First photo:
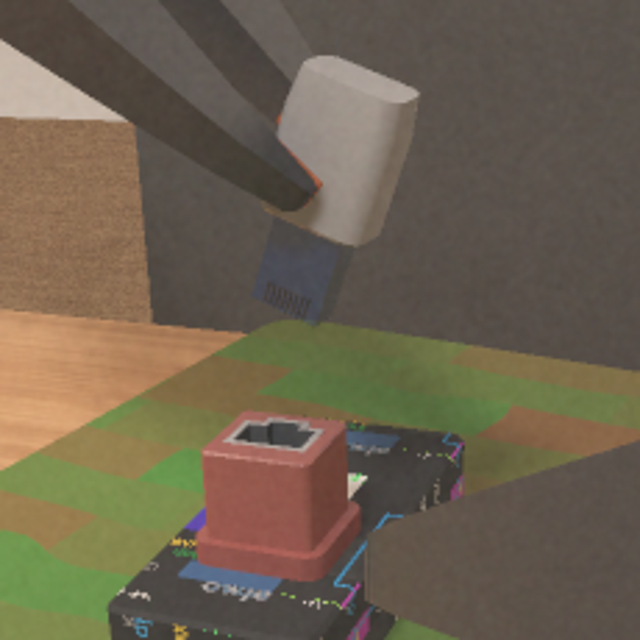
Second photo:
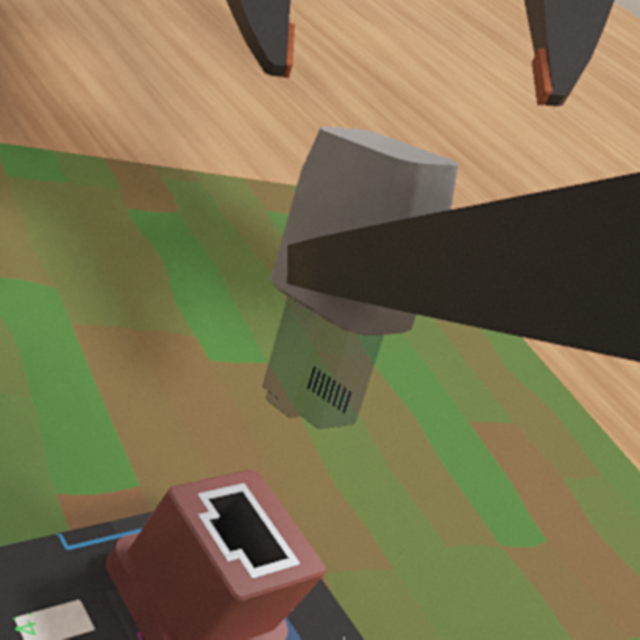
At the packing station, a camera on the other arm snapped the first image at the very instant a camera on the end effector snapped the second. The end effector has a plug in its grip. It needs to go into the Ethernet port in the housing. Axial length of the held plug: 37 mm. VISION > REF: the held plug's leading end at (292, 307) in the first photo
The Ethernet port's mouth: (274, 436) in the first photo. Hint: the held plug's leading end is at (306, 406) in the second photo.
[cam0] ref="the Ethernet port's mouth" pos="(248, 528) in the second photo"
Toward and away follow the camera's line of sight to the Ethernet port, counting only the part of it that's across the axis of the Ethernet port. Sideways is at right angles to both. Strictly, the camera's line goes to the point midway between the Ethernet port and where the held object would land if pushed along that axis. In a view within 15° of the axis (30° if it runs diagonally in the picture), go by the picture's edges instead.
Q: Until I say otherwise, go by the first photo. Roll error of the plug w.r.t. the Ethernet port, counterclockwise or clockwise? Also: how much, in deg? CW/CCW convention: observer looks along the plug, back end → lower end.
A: 4° clockwise

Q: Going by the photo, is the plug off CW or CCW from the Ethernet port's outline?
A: It's off 4° CW.

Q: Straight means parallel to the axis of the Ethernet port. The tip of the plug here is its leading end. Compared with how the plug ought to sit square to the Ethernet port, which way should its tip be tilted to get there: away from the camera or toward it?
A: Toward it

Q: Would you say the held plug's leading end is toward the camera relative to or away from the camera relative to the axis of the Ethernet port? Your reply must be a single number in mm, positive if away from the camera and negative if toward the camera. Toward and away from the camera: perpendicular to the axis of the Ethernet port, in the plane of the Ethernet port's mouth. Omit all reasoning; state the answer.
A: -1.6

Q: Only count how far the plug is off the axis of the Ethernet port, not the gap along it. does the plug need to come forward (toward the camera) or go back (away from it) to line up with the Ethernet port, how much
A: back, 1.6 mm

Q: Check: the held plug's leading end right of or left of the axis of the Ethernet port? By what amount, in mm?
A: 3.8 mm right

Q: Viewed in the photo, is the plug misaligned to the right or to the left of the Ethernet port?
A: Right

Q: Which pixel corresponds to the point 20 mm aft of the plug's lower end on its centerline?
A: (327, 189)

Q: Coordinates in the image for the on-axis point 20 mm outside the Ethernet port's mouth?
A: (268, 321)

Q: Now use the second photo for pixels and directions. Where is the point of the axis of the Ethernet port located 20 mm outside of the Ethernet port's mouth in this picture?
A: (315, 442)

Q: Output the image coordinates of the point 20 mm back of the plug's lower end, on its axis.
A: (348, 271)

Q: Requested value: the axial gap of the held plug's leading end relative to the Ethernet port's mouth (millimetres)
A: 22.7

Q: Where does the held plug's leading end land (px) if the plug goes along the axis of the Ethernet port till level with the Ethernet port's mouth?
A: (232, 505)

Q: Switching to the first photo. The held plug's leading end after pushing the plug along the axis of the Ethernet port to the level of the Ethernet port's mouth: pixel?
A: (297, 438)

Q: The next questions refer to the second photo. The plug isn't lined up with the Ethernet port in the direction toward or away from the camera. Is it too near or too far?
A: Too far
